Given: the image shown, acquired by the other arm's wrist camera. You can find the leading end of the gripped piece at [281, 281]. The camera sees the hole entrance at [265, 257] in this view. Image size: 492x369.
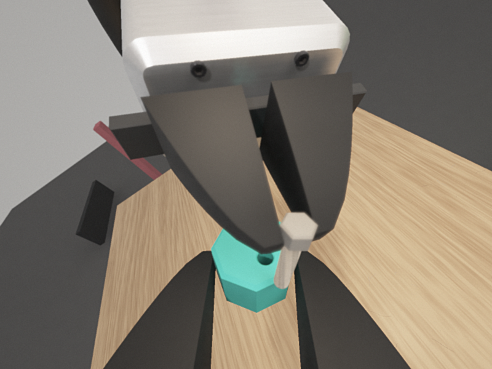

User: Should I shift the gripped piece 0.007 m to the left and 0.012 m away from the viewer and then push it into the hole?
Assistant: No. Swing the gripped piece's rear end 5 deg to the left and 2 deg toward the viewer, pivoting on its tip. Then make that move, and guide it straight in.
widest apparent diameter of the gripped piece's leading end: 16 px
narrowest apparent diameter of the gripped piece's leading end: 14 px
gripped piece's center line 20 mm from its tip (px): [290, 250]
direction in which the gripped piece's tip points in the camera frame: [-0.06, 0.76, 0.64]
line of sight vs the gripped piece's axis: 29 deg
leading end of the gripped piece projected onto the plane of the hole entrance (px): [280, 286]
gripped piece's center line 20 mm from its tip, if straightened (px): [285, 251]
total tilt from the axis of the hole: 5 deg
